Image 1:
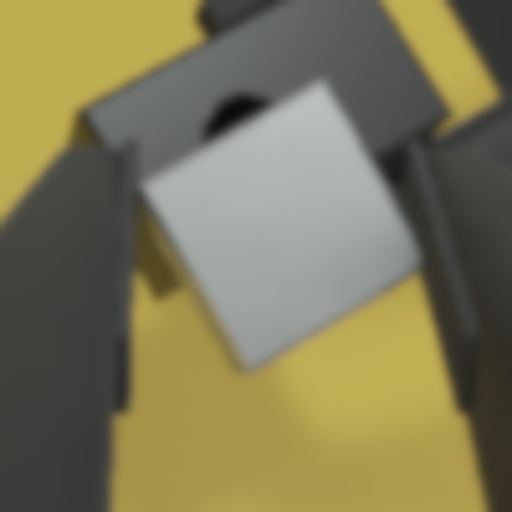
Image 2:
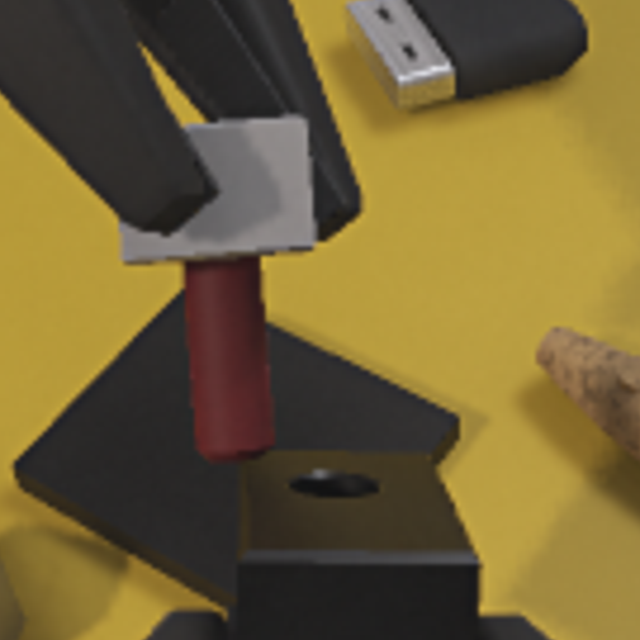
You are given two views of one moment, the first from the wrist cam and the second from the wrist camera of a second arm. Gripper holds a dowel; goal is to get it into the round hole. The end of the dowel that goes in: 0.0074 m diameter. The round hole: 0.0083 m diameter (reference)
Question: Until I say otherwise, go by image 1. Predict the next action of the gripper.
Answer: Tilt the dowel's tail end 4 deg to the right and 8 deg toward the top of the picture, pivoting on its tip. Move the dowel 11 mm toward the top of the picture. Then push it straight in.
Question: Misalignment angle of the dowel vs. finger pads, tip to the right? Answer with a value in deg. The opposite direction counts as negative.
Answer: -3
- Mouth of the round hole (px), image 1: [246, 136]
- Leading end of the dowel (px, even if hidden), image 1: [243, 242]
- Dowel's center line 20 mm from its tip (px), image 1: [269, 232]
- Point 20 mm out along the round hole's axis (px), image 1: [284, 81]
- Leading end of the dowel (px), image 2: [236, 458]
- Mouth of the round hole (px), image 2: [334, 484]
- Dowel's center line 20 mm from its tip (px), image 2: [220, 246]
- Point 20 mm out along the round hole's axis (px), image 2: [340, 266]
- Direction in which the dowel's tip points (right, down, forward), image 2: [0.08, 0.98, 0.19]
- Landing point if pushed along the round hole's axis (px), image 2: [236, 466]
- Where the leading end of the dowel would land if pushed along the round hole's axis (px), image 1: [242, 243]
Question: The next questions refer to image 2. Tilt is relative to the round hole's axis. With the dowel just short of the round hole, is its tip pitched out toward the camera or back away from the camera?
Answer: Out toward the camera
